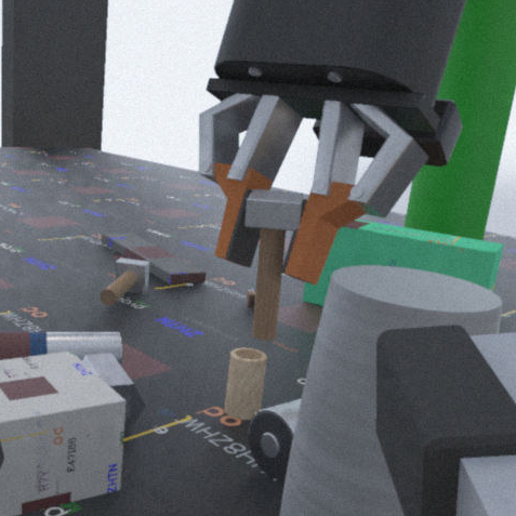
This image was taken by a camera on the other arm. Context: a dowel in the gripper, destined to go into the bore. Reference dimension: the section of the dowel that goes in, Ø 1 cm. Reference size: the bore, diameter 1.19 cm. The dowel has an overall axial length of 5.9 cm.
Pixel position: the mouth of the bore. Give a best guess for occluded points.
[248, 354]
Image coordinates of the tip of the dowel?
[264, 335]
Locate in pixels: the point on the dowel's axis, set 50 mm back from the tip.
[274, 218]
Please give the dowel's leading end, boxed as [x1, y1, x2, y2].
[252, 331, 276, 340]
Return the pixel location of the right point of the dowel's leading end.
[276, 336]
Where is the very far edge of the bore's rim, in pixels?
[249, 349]
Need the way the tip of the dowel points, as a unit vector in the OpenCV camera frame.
[-0.03, 0.93, 0.36]
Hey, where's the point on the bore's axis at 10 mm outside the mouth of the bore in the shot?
[251, 332]
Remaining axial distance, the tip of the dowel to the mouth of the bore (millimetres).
10.4 mm
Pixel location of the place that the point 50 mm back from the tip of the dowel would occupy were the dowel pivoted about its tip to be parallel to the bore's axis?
[279, 217]
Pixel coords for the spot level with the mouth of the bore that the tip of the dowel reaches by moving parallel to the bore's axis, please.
[261, 358]
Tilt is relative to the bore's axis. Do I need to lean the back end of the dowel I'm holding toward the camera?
No.
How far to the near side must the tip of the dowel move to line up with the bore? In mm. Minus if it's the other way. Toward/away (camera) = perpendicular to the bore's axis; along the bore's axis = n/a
-3.2
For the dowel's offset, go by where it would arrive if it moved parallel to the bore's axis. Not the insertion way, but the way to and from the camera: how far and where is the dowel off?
3.2 mm too close to the camera
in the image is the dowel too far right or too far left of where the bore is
too far right
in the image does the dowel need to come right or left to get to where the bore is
left
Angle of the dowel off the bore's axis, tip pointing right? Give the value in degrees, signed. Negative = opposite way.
2
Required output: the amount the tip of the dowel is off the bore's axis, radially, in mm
6.3 mm
